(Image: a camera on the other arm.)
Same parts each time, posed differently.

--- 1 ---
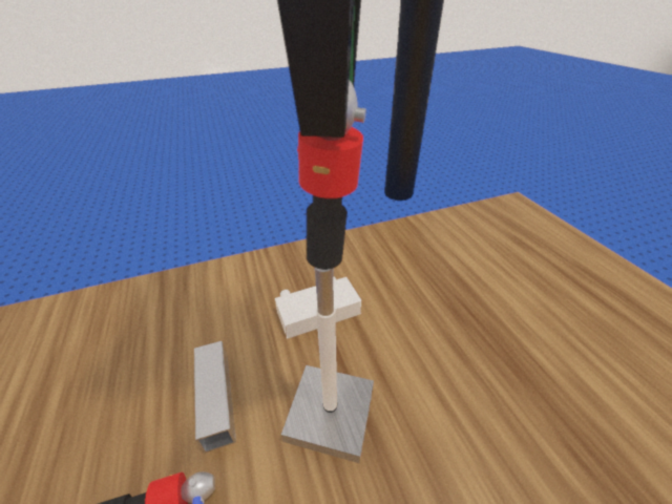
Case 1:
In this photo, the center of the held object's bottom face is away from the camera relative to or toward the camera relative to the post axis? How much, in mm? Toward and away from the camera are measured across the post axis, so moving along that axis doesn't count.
toward, 3.8 mm
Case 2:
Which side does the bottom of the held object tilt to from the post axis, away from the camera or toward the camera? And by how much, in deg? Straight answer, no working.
away, 4 degrees

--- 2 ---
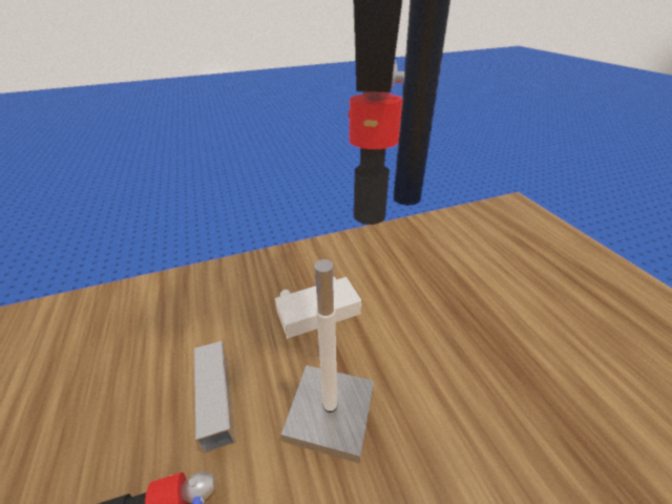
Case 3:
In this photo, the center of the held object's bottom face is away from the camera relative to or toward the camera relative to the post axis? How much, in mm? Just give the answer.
away, 23.6 mm
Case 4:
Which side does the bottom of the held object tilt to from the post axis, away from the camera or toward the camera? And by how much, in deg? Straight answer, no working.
toward, 4 degrees
